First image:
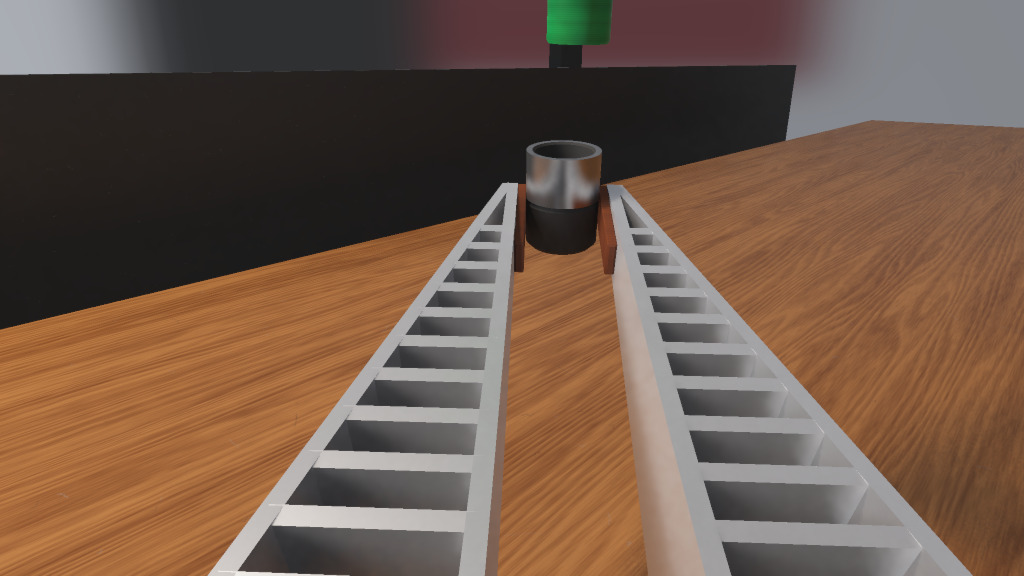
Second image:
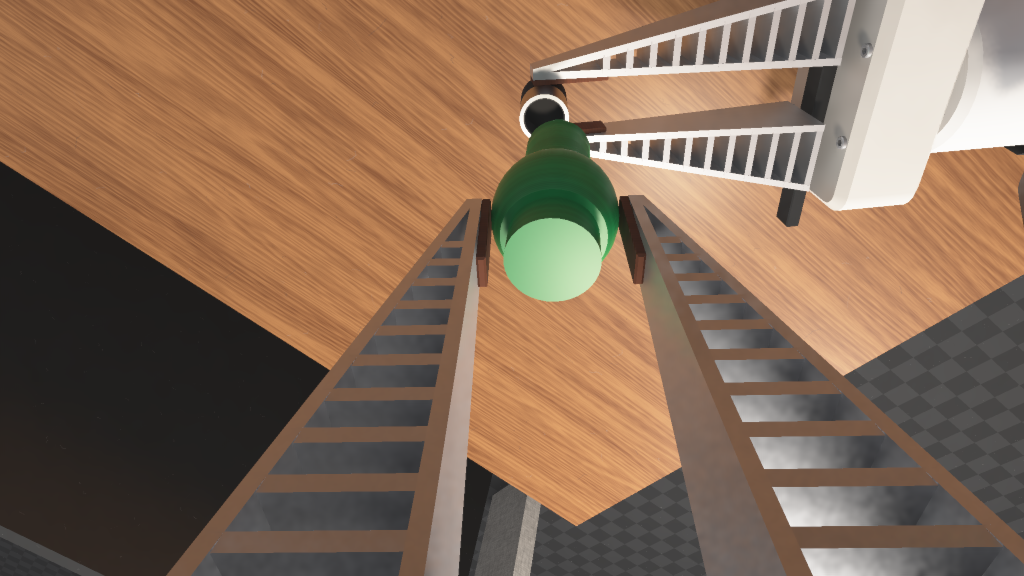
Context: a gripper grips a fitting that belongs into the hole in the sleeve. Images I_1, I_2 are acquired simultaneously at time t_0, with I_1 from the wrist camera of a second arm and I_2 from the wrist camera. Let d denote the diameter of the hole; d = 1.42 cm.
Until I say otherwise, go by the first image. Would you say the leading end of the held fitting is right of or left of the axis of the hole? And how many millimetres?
right, 2.1 mm

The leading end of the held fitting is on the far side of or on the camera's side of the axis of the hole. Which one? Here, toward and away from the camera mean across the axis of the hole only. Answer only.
camera's side

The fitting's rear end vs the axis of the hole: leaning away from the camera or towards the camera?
away

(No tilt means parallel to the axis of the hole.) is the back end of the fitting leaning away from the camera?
yes
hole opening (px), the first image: (564, 149)
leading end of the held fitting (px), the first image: (578, 43)
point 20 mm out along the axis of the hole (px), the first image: (567, 61)
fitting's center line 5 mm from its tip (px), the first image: (579, 17)
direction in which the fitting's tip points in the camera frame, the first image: [-0.01, 0.91, 0.42]
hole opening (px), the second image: (544, 118)
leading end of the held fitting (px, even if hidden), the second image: (558, 138)
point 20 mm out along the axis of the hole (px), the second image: (544, 139)
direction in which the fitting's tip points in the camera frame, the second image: [0.08, -0.57, 0.82]
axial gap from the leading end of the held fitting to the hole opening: 24.3 mm
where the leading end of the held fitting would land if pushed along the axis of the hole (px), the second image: (557, 113)
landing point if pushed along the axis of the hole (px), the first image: (572, 155)

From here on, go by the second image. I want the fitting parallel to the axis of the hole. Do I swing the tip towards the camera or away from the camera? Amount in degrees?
0 deg

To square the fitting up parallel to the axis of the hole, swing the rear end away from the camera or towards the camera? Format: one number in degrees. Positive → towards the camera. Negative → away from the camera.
0
